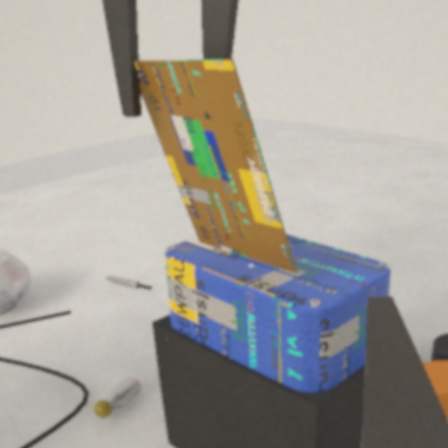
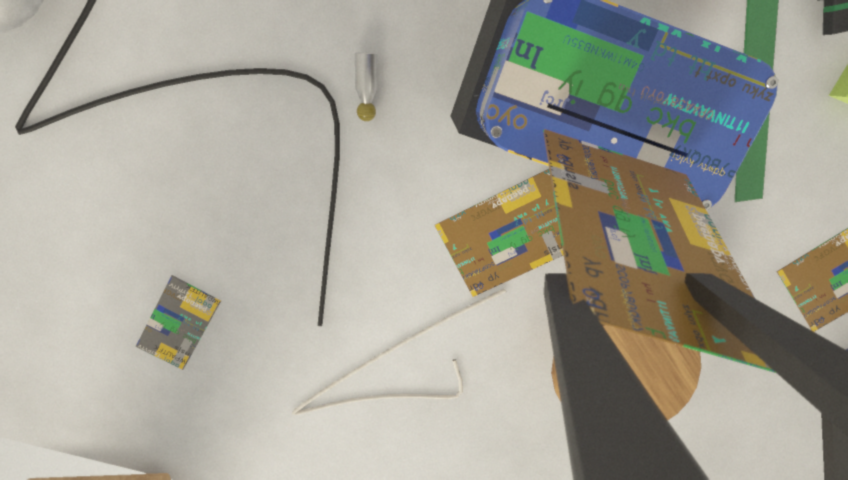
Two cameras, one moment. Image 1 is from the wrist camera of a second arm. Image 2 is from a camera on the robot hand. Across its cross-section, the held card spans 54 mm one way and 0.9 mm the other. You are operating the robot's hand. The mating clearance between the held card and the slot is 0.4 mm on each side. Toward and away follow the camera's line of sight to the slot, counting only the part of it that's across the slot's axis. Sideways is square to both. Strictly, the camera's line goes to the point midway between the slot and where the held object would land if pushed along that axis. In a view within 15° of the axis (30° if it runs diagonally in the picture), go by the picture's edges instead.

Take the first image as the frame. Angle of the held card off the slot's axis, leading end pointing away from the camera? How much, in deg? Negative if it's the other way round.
15

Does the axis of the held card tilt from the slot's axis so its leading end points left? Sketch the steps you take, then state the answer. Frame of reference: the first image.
Leading end at [245, 256]
50 mm back along its center line: [207, 150]
If it were straight, that would be at [241, 134]
The difference has a component of 33.0 px left
At about 2.69 px/mm, that's 33.0 / 2.69 = 12.3 mm
Its back end leans asin(12.3 / 50) = 14° that way, so its leading end points right
Answer: No

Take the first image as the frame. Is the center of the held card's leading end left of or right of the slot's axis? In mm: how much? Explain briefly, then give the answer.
Leading end at [245, 256], slot at [257, 263]
Gap along the axis ≈ 5.4 mm
Pushed straight in, it lands at [245, 268]
Its miss has a component of 11.9 px left
Scale that way ≈ 2.41 px/mm
Offset = 11.9 / 2.41 = 4.9 mm
Answer: 4.9 mm left

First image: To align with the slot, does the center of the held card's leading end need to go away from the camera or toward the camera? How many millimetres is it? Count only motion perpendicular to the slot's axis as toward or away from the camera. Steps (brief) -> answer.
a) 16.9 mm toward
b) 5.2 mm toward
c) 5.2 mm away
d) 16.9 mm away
The first image: leading end at [245, 256], slot at [257, 263]
The second image: leading end at [615, 152], slot at [618, 130]
Let g be the gap along the axis, d the offset away from the first image's camera, and s the offset to the right in the first image
s ≈ -4.9 mm
In the first image it looks 3.0 mm out along the axis: 0.93 g + 0.38 d = 3.0
In the second image it looks 2.2 mm out along the axis: 0.37 g - 0.66 d + 0.66 s = 2.2
Solving: g = 5.4 mm, d = -5.2 mm
Answer: c

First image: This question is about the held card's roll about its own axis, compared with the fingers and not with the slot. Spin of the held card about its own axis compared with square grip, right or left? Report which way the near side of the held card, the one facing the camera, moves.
Left

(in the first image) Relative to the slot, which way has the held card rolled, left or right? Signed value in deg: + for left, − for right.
-2
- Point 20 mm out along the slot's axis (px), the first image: [256, 218]
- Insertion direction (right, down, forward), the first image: [0.01, 0.93, 0.37]
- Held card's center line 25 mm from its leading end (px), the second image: [630, 192]
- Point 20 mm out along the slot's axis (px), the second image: [641, 138]
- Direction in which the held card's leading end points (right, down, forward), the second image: [0.10, -0.63, 0.77]
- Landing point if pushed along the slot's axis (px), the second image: [610, 150]
